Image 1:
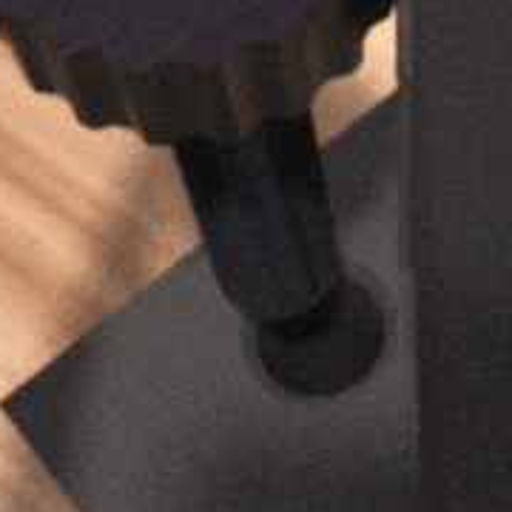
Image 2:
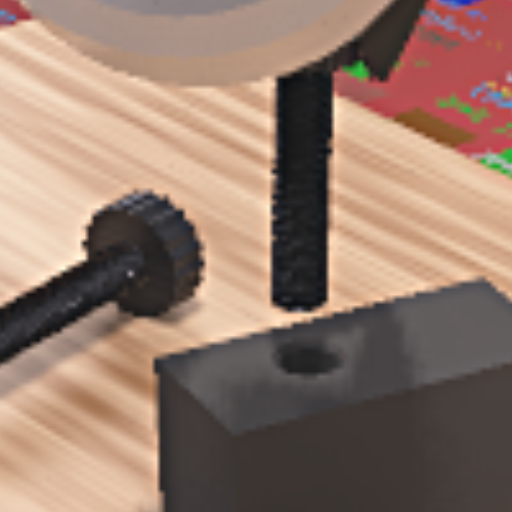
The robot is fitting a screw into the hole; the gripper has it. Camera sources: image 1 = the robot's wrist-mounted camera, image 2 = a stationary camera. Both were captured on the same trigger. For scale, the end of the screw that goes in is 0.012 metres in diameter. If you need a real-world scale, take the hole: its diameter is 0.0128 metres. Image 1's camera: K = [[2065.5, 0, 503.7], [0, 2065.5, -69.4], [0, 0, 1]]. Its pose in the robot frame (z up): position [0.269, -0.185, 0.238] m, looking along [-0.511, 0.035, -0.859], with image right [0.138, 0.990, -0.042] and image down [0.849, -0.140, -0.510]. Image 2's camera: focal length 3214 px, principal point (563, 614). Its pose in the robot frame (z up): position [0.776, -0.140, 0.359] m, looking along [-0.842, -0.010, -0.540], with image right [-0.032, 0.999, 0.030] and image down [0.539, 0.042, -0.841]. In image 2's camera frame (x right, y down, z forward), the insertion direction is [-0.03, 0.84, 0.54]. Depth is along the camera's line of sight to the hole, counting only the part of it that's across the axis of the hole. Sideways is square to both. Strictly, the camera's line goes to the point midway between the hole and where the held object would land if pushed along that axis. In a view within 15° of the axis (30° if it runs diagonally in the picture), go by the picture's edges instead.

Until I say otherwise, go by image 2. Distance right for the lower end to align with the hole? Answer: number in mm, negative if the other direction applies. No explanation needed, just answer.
2.0

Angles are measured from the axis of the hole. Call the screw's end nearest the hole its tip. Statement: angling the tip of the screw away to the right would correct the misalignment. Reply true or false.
true

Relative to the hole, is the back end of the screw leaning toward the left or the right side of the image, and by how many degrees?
Toward the right side, 2.1 degrees

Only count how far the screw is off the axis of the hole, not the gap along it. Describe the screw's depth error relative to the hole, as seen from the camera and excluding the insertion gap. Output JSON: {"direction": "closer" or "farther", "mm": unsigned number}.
{"direction": "farther", "mm": 3.2}

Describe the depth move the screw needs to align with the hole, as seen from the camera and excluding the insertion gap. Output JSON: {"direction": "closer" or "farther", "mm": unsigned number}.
{"direction": "closer", "mm": 3.2}
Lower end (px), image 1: (276, 260)
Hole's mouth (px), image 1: (318, 328)
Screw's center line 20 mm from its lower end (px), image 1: (252, 171)
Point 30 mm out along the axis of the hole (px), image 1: (276, 206)
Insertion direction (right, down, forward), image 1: [0.04, 0.51, 0.86]
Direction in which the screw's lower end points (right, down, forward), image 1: [0.00, 0.51, 0.86]
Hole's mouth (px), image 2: (309, 357)
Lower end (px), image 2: (298, 300)
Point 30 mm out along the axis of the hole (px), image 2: (307, 224)
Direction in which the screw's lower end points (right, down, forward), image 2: [-0.07, 0.84, 0.54]
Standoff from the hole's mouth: 11.3 mm
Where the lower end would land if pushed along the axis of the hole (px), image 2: (299, 350)
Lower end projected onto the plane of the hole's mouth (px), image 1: (292, 303)
